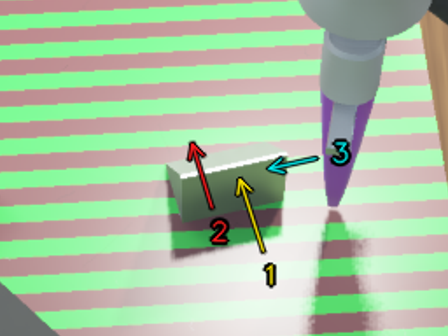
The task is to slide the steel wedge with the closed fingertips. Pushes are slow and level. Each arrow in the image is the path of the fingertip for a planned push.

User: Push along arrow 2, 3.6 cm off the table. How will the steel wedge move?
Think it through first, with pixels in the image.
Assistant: The push goes from (212, 207) to (192, 144).
In the image, it goes mostly up.
The center of mass is at (227, 175). Projected to the push's height, it's at (228, 152).
The push's line passes left of the center of mass.
Pushing up, left of the center of mass, turns it clockwise.
Answer: It slides, and turns clockwise by about 45° (seen from above).
